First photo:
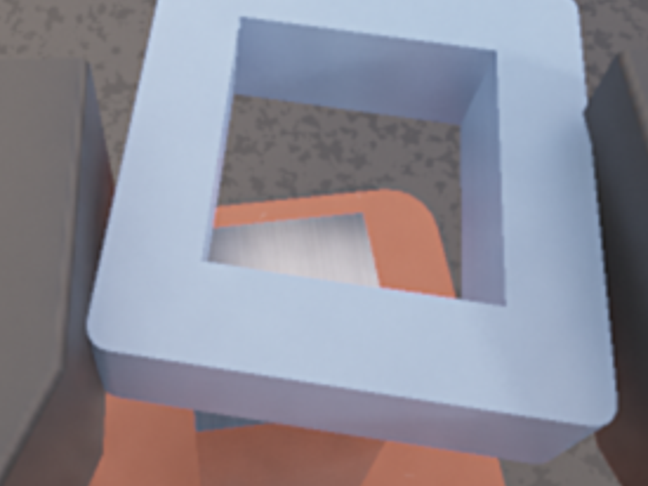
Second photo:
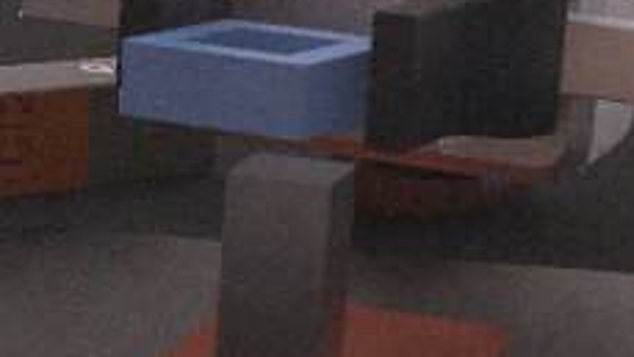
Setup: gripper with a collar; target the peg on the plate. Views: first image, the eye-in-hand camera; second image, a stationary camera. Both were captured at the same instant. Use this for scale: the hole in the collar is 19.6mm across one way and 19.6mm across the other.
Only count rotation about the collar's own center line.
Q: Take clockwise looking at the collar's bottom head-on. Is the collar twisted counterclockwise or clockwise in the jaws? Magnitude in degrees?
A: counterclockwise, 9 degrees
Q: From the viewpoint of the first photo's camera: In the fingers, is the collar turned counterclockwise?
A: no
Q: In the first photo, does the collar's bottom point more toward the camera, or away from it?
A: away
